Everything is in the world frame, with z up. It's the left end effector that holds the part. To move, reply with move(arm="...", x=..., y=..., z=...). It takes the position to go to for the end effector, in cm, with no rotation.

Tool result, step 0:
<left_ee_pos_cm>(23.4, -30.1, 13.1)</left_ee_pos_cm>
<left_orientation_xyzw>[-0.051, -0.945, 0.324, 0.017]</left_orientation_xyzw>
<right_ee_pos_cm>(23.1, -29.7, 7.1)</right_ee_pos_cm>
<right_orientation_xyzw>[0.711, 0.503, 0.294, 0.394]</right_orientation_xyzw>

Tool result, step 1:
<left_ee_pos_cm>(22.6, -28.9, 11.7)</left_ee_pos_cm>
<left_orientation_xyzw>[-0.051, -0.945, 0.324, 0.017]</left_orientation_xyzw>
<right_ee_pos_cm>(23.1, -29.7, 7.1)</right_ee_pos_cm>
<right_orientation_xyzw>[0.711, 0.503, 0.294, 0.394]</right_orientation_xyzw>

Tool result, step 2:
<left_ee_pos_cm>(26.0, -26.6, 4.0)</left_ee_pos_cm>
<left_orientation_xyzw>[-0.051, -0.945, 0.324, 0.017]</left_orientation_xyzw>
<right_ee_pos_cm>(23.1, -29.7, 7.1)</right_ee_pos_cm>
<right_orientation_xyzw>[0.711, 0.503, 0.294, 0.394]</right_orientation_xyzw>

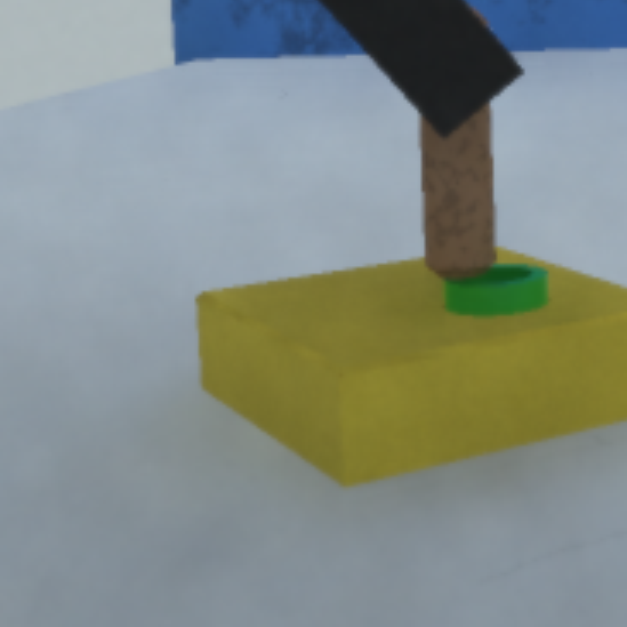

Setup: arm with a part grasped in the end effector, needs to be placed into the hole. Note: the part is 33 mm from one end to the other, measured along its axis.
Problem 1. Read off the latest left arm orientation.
[-0.051, -0.945, 0.324, 0.017]

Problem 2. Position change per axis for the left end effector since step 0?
(2.6, 3.5, -9.1)

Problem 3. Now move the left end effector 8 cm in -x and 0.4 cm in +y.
move(arm="left", x=18.0, y=-26.2, z=4.0)
